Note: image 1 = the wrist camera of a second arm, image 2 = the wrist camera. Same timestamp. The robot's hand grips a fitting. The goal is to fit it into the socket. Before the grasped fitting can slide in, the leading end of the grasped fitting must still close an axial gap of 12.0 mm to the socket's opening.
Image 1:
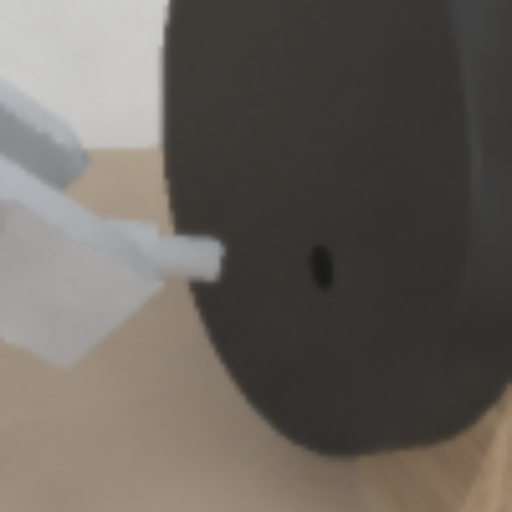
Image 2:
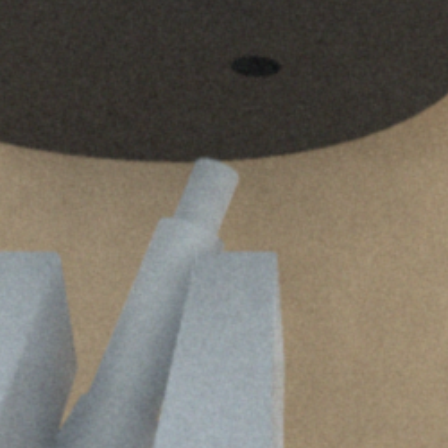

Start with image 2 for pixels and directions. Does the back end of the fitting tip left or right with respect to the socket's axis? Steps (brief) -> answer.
Tip at (218, 168)
30 mm back along its center line: (115, 423)
If it were straight, that would be at (207, 439)
The difference has a component of 92.7 px left
At about 9.75 px/mm, that's 92.7 / 9.75 = 9.5 mm
Its back end leans asin(9.5 / 30) = 18° that way, so its tip points right
Answer: left
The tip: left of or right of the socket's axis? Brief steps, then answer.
Tip at (218, 168), socket at (256, 66)
Gap along the axis ≈ 12.0 mm
Pushed straight in, it lands at (222, 68)
Its miss has a component of 33.7 px left
Scale that way ≈ 9.02 px/mm
Offset = 33.7 / 9.02 = 3.7 mm
Answer: left
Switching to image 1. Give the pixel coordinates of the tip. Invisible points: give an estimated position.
(216, 260)
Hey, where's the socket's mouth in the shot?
(322, 267)
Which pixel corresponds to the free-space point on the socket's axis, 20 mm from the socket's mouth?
(168, 287)
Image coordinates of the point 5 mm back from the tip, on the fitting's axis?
(175, 256)
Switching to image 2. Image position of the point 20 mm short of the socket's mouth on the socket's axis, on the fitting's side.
(250, 236)
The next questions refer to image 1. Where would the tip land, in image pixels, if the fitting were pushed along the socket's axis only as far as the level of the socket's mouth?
(308, 249)
